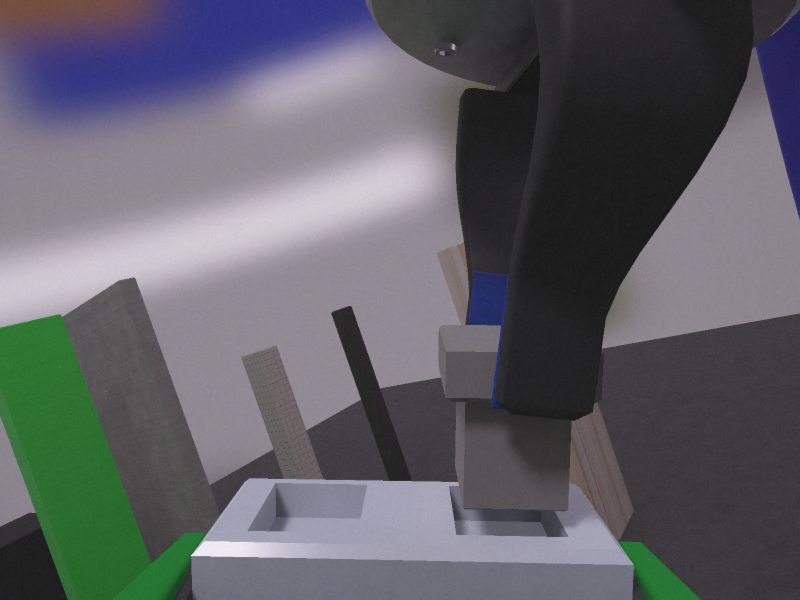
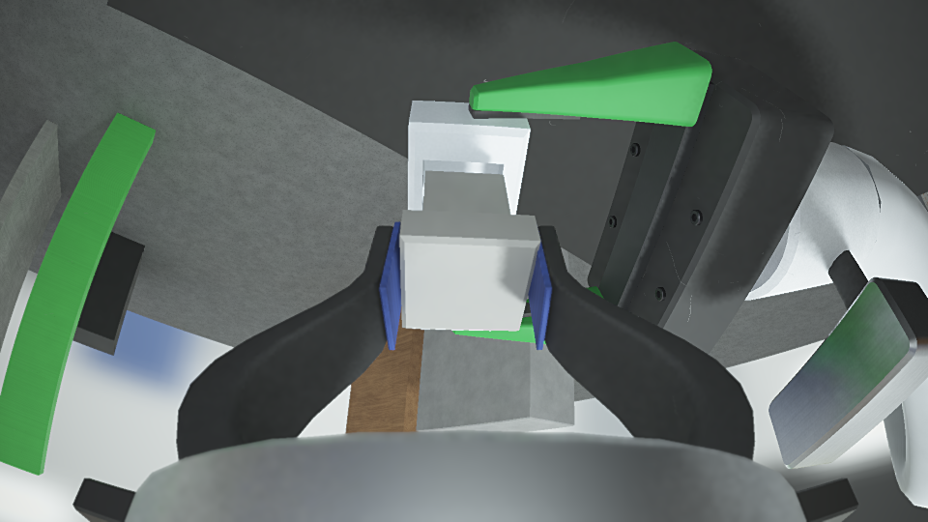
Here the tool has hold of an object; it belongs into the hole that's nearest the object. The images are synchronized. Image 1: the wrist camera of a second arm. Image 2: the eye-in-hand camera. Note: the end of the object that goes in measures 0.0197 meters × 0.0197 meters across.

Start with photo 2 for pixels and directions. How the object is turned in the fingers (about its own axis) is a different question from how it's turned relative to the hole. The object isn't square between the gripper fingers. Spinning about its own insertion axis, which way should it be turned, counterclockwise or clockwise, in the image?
counterclockwise
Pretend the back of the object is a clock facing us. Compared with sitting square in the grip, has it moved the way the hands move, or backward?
It has moved the way the hands move, 4°.
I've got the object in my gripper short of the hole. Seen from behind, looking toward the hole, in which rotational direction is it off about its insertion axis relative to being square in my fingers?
Clockwise
